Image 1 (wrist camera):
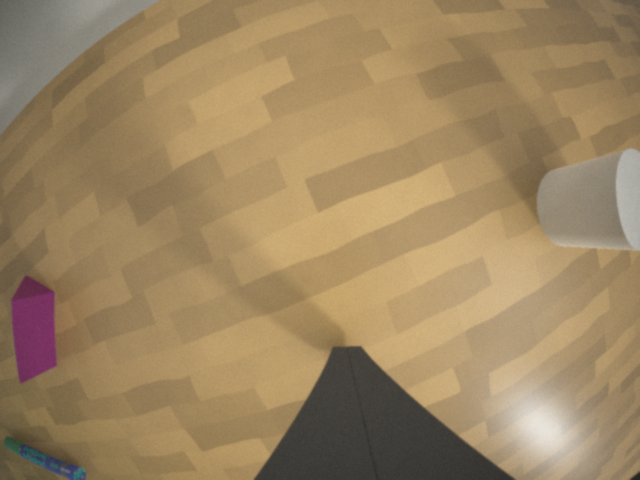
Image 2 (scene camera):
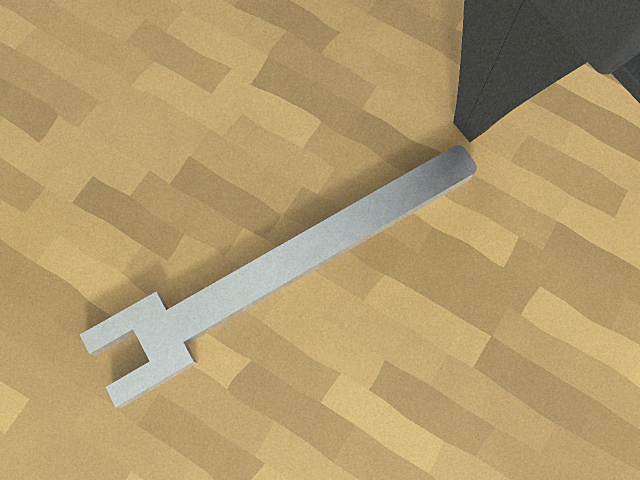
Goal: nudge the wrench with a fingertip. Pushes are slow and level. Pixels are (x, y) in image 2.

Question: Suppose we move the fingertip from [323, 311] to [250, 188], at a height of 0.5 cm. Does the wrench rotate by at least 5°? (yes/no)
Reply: yes
